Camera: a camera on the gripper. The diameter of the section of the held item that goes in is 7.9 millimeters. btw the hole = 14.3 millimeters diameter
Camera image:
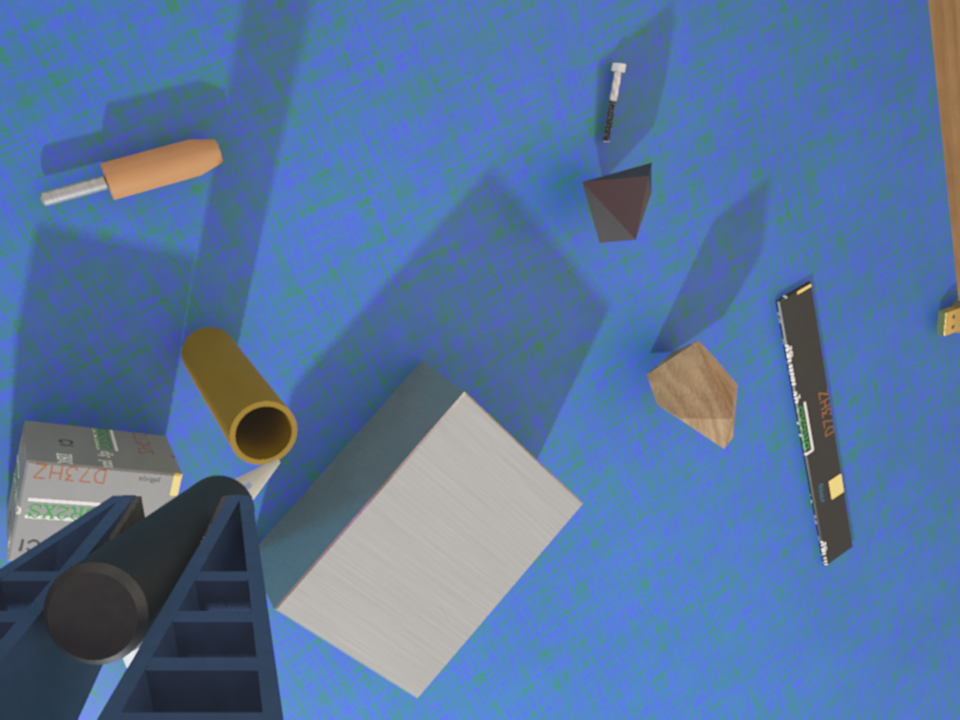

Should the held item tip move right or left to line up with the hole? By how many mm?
0.3 mm left
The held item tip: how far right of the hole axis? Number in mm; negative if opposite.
0.3
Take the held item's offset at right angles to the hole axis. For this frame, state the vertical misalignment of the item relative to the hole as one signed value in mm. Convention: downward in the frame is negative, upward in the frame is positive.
-3.7 mm
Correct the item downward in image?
No
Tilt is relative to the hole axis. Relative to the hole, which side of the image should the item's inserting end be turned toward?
Left
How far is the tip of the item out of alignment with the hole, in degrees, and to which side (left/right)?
25.4 degrees, right
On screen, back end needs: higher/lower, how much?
Lower, 14.4°
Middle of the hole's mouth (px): (264, 433)
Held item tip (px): (276, 462)
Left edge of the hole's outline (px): (235, 438)
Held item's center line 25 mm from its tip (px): (251, 483)
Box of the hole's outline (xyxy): [235, 406, 291, 459]
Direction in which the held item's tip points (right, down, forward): [0.00, -0.08, 1.00]
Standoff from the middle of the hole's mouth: 10.3 mm
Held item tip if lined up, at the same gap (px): (274, 448)
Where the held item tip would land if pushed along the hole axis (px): (266, 446)
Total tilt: 29.7 degrees
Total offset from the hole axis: 3.8 mm
